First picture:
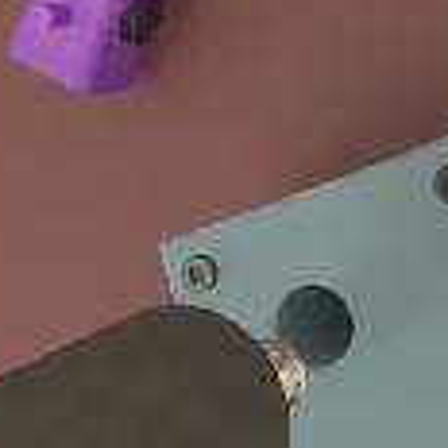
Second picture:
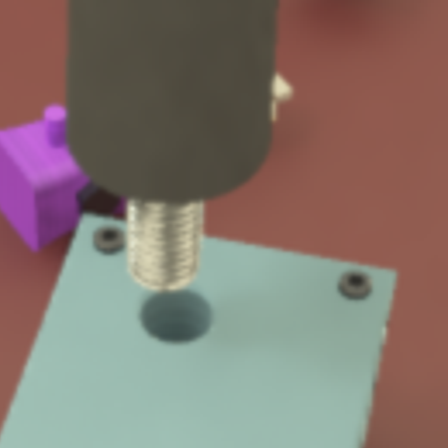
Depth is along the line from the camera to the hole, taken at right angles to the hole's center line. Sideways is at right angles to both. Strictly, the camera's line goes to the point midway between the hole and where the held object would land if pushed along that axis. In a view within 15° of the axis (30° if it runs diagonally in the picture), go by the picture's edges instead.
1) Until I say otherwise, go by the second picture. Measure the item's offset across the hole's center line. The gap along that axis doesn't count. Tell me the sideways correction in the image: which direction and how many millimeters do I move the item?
Right, 2 mm
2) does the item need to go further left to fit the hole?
no
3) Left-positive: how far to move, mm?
-2 mm
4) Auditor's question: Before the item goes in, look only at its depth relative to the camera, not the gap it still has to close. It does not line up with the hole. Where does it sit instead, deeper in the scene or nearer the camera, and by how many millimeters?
Nearer the camera, 3 mm
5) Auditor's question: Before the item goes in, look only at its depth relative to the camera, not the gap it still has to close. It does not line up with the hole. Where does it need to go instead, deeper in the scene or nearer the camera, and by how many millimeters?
Deeper in the scene, 3 mm
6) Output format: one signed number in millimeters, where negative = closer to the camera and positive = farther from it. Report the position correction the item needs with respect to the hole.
3
